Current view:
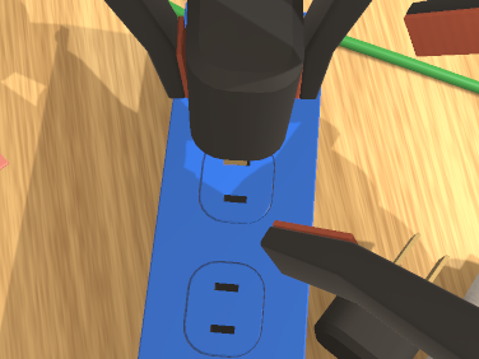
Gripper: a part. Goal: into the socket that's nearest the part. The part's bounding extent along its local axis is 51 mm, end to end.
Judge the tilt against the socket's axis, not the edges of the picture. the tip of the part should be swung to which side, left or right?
right
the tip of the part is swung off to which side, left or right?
left
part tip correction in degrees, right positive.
4
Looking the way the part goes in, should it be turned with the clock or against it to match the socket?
With it
